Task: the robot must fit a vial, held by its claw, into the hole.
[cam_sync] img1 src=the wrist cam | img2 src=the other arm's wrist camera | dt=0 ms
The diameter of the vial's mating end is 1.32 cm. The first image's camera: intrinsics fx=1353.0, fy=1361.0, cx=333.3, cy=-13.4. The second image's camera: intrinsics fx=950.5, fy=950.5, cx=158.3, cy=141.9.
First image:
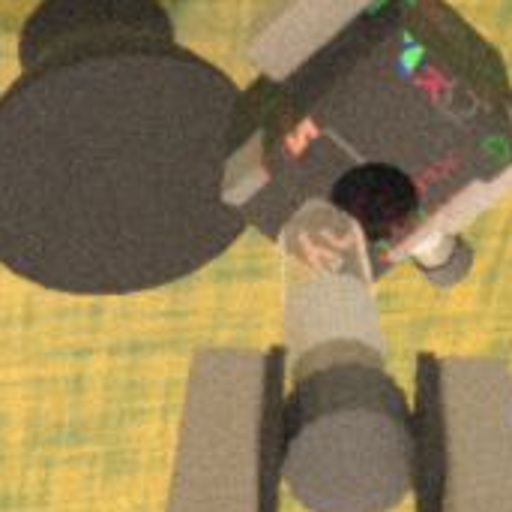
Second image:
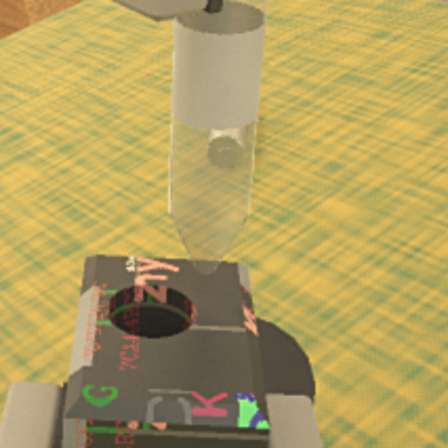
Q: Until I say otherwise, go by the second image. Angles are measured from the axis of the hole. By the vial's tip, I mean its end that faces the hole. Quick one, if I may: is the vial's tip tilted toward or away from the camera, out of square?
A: Away
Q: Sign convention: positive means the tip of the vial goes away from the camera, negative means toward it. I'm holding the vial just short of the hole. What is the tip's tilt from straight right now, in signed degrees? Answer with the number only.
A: 4.1
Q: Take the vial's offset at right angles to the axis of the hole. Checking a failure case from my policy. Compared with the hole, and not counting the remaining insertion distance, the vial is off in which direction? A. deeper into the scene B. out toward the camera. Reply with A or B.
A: A
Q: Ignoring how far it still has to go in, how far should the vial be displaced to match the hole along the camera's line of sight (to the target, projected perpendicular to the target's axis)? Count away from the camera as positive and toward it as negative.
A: -5.5 mm
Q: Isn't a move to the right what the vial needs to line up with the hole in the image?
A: No
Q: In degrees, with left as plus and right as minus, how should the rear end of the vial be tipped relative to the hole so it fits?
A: -1.6°
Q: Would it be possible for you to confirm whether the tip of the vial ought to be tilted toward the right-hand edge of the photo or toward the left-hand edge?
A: It ought to be tilted toward the left-hand edge.
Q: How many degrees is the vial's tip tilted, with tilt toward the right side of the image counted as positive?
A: 1.6°
